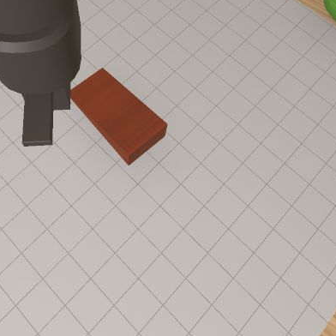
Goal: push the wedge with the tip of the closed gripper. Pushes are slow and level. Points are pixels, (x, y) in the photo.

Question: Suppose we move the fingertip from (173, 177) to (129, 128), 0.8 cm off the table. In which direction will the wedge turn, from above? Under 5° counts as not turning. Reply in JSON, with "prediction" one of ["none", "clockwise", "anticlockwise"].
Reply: {"prediction": "none"}
